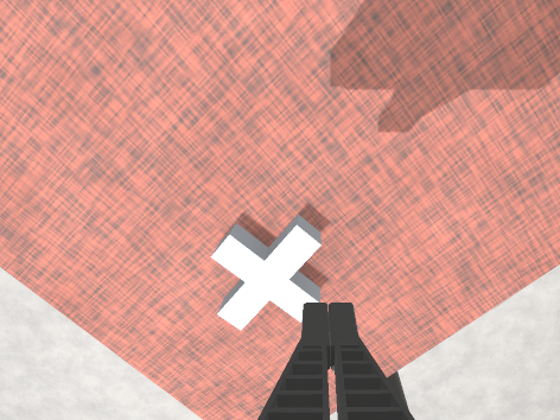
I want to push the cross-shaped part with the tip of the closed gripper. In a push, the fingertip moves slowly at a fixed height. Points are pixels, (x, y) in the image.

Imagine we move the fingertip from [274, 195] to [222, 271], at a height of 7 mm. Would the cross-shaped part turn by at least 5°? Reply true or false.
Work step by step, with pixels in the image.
In the image, it goes mostly down.
The center of mass is at [269, 273].
The push's line passes left of the center of mass.
Pushing down, left of the center of mass, turns it counterclockwise.
Answer: true
